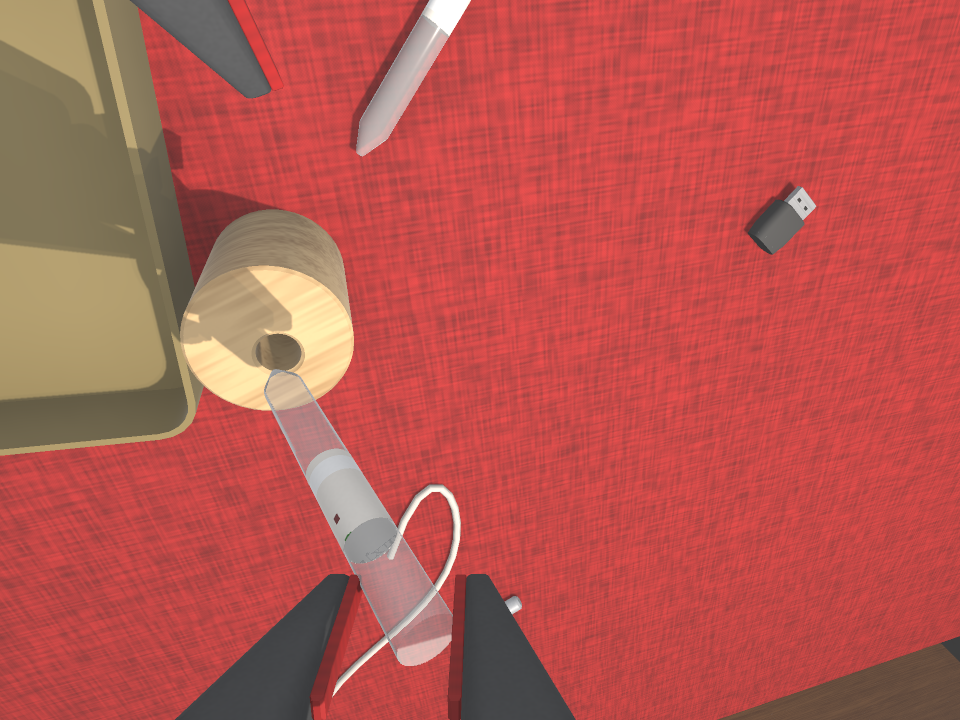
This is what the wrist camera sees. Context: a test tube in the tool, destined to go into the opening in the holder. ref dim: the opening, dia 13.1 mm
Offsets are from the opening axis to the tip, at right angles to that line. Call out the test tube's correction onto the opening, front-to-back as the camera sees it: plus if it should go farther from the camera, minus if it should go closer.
-0.7 mm
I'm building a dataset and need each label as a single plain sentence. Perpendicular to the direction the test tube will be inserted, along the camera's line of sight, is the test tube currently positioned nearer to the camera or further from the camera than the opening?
It is positioned further from the camera.
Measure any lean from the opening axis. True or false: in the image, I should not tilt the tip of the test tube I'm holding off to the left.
True
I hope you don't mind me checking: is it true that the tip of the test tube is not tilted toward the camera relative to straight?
Yes
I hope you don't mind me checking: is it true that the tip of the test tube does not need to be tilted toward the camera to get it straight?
No
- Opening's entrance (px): (278, 354)
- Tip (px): (275, 373)
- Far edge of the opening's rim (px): (276, 373)
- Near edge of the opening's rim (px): (280, 335)
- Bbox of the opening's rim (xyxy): [255, 335, 301, 373]
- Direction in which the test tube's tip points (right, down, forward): [-0.52, -0.43, 0.74]
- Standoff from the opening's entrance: 10.0 mm
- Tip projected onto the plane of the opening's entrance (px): (277, 356)
